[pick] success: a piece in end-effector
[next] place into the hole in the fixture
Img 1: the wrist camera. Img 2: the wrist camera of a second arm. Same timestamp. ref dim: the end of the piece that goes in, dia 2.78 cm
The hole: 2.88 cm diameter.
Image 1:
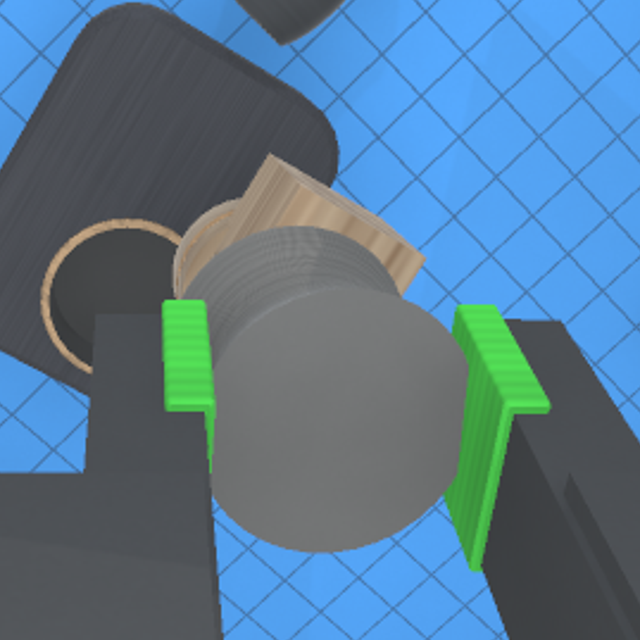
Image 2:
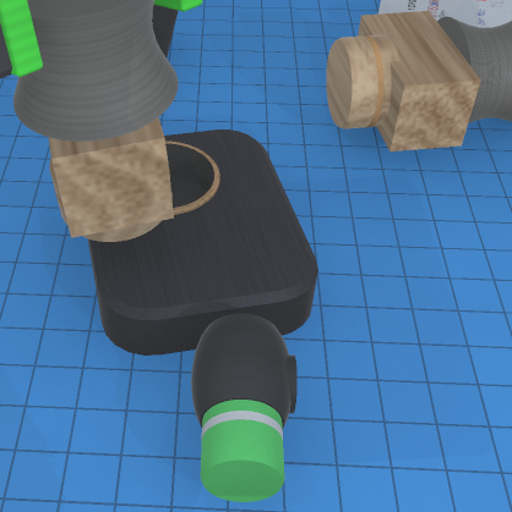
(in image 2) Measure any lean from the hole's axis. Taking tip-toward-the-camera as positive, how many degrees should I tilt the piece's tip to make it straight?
2.2 degrees
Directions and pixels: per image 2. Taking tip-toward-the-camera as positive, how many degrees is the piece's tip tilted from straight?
-2.2 degrees
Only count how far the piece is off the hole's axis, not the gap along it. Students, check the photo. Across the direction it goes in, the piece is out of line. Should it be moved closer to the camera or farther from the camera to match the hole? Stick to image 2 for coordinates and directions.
Farther
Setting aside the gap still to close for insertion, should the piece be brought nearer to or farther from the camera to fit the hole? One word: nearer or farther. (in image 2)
farther
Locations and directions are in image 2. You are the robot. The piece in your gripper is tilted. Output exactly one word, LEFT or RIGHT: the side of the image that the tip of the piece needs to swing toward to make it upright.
LEFT
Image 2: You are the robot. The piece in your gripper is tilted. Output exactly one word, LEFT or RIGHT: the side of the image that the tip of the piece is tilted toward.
RIGHT
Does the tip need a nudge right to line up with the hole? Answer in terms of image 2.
Yes
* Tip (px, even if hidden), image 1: (248, 270)
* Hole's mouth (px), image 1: (127, 302)
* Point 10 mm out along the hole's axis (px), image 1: (126, 321)
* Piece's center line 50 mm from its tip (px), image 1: (316, 386)
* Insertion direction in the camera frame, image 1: [-0.08, -0.24, 0.97]
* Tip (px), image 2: (116, 204)
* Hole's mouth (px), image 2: (161, 174)
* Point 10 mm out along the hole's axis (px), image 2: (161, 144)
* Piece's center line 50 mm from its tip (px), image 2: (83, 23)
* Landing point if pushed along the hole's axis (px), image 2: (118, 224)
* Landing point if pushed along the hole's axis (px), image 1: (244, 259)
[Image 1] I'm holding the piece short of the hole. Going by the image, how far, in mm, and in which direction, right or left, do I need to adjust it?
22.6 mm, left
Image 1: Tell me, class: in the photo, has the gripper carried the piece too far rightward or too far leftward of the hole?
It has carried it too far rightward.
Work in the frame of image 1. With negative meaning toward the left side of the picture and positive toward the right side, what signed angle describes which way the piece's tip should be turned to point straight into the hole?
+4.8°
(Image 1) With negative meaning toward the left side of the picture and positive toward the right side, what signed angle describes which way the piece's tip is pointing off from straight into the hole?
-4.8°
